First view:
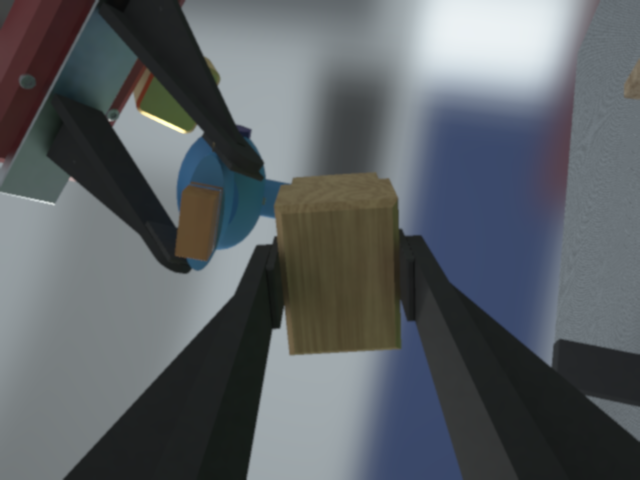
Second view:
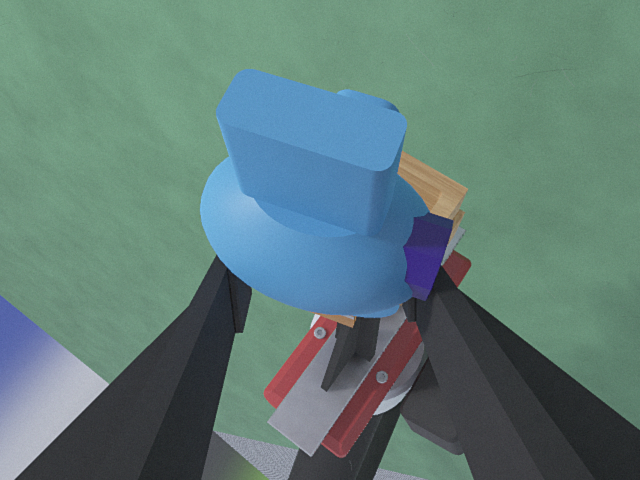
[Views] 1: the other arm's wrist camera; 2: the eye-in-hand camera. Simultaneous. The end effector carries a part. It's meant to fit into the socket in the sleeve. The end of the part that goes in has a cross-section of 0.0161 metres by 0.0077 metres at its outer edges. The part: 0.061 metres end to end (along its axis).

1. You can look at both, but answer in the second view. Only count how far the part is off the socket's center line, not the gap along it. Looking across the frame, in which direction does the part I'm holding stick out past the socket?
To the left.

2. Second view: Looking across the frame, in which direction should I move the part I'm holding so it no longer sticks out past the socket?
To the right.

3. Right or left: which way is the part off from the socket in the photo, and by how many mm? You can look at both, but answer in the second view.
Left, 14.1 mm

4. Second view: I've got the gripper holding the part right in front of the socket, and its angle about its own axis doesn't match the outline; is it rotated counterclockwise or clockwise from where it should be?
It's rotated 15° counterclockwise from where it should be.

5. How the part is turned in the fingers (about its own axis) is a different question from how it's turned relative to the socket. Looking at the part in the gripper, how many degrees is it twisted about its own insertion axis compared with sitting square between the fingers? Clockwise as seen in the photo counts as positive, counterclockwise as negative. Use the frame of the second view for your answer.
25°

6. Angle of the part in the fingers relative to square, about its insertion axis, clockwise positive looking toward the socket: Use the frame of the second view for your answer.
+25°

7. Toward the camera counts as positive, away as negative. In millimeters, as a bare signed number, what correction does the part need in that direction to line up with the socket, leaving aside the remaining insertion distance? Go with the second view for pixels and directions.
-30.3

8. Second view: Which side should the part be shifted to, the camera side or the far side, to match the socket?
The far side, 30.3 mm.
